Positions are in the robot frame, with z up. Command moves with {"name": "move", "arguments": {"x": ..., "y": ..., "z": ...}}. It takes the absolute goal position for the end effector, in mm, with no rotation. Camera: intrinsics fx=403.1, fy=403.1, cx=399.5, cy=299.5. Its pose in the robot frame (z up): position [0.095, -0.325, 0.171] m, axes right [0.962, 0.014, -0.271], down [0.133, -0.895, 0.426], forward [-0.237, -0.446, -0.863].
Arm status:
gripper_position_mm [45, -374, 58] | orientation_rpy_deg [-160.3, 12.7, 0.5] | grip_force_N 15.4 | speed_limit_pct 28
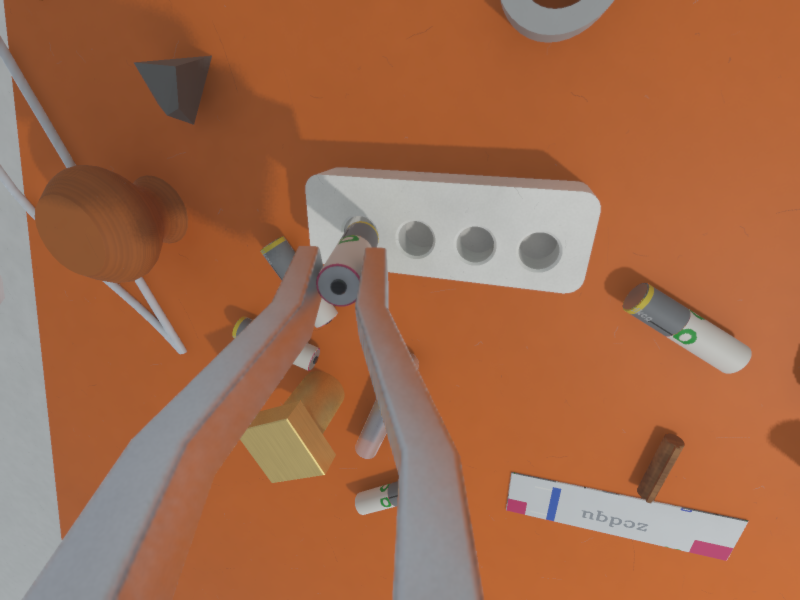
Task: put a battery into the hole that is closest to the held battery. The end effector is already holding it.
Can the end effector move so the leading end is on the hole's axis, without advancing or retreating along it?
{"name": "move", "arguments": {"x": 41, "y": -375, "z": 58}}
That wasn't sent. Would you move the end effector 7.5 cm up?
{"name": "move", "arguments": {"x": 45, "y": -374, "z": 133}}
